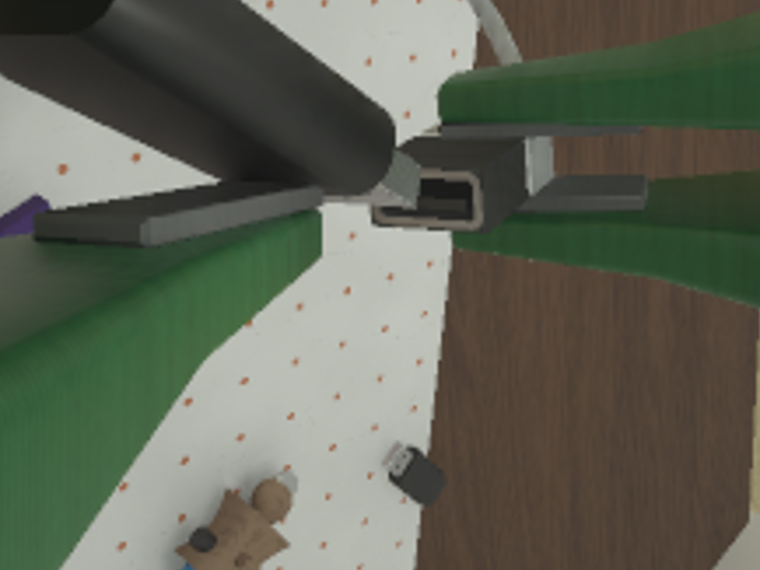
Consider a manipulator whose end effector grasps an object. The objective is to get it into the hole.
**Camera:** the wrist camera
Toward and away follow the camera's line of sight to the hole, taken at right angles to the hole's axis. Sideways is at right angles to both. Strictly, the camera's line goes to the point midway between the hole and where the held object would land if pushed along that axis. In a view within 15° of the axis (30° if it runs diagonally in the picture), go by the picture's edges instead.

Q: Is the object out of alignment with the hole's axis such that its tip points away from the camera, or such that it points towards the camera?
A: Away
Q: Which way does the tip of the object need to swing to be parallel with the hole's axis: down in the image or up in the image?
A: Up
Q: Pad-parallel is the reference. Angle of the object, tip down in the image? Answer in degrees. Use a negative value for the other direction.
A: 21
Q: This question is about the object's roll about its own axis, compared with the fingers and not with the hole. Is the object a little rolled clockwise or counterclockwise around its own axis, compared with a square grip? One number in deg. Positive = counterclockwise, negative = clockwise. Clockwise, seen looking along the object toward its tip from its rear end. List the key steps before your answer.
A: Across its tip, its midline runs from [365, 205] to [373, 164]
Square in the fingers, that would run from [365, 205] to [373, 164]
So it's rolled about 0°
Answer: 0
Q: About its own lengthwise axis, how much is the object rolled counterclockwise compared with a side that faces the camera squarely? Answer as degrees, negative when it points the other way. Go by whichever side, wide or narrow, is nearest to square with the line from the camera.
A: 24
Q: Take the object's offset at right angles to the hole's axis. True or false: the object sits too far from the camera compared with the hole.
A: False
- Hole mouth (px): [425, 198]
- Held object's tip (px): [369, 184]
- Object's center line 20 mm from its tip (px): [262, 121]
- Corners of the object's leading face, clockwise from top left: [324, 162], [424, 166], [416, 208], [316, 202]
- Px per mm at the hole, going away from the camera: 7.2
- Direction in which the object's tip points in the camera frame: [0.35, 0.35, 0.87]
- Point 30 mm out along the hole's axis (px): [274, 301]
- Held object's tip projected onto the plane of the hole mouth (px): [421, 153]
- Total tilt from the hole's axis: 34°
